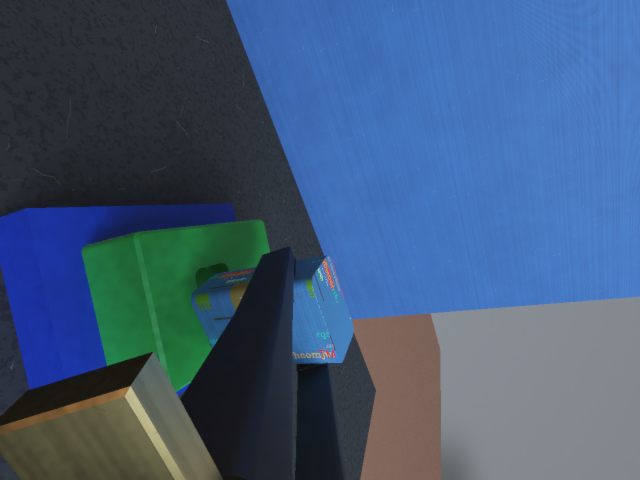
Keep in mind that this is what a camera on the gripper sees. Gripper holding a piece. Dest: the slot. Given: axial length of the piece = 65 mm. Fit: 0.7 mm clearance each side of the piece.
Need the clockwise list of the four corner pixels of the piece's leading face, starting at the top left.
[187, 296], [219, 270], [248, 336], [222, 370]

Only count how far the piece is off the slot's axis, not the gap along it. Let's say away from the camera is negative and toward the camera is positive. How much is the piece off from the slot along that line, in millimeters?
+12.1 mm

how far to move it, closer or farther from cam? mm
farther, 12.1 mm

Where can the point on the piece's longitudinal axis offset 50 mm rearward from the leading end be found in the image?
[305, 310]

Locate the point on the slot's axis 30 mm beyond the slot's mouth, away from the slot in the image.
[263, 298]

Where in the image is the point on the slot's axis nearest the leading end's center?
[235, 302]

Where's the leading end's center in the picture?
[221, 318]

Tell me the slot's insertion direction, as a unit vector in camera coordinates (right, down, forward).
[-0.90, 0.17, 0.40]

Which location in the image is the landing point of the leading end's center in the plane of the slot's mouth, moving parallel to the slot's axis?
[204, 320]

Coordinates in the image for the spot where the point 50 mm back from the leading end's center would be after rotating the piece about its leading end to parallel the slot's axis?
[305, 310]

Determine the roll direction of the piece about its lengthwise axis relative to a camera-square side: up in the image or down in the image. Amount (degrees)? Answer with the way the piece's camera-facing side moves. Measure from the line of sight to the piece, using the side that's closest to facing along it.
down, 31 deg

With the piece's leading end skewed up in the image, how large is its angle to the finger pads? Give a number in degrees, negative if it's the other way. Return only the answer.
0

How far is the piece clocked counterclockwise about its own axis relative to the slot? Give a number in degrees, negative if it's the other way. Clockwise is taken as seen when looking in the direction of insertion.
17

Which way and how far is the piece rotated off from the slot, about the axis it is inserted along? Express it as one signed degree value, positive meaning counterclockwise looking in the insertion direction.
+17°

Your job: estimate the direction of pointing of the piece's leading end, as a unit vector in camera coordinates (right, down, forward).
[-0.90, 0.17, 0.40]
